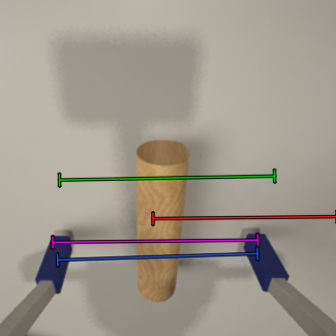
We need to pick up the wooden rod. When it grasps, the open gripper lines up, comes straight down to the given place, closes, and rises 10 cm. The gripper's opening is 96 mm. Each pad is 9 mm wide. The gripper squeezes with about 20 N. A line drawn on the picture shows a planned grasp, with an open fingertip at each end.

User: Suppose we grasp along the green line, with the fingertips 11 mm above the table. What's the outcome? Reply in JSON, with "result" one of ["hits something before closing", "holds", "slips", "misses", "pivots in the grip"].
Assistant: {"result": "holds"}
